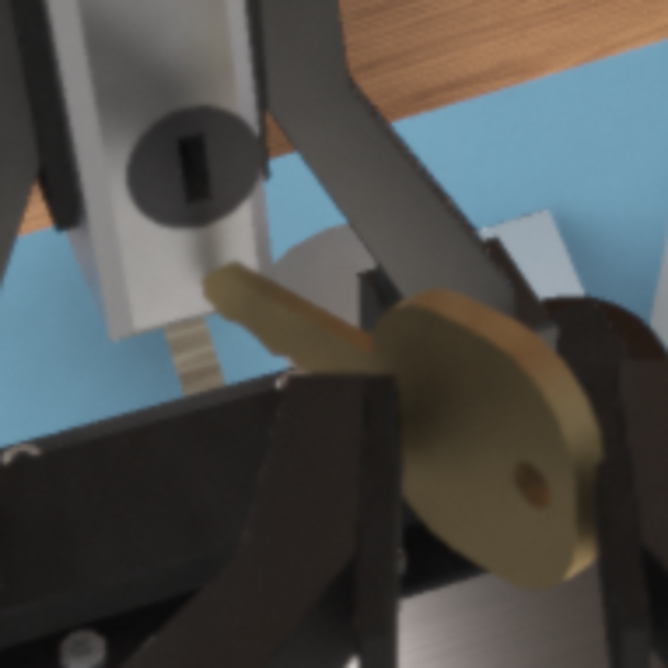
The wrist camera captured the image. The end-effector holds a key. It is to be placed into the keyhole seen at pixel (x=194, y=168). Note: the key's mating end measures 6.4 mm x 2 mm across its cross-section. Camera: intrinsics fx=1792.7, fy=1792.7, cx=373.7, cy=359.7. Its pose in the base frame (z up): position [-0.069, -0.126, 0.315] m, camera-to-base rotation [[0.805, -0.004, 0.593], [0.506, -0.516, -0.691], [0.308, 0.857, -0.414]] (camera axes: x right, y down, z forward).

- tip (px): (211, 283)
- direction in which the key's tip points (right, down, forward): [-0.65, -0.37, 0.66]
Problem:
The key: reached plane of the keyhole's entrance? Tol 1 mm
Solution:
yes
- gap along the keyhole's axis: 0.6 mm
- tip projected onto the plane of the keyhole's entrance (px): (209, 280)
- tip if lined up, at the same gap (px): (196, 172)
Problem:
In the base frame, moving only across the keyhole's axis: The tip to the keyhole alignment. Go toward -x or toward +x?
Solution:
-x
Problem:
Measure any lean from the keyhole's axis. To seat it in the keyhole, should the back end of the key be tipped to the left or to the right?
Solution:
left
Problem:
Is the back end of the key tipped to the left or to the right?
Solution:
right
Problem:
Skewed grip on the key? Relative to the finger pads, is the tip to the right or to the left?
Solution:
left
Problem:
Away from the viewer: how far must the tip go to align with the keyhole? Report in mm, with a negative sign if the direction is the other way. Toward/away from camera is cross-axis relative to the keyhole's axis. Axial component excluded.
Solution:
-11.5
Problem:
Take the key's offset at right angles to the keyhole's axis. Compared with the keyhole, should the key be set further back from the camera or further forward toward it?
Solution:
Further forward
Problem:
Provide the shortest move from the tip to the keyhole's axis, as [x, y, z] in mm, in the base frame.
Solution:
[-4.9, 9.8, -5.1]
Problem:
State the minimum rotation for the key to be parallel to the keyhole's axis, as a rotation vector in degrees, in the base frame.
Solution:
[14, -14, 9]
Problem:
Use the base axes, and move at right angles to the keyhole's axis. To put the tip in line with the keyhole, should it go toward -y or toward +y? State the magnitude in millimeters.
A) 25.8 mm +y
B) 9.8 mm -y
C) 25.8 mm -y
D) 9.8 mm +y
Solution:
D
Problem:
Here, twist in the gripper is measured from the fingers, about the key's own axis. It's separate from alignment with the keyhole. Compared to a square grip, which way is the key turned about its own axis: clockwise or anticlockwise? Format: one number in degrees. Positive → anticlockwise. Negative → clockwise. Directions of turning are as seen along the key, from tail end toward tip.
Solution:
+1
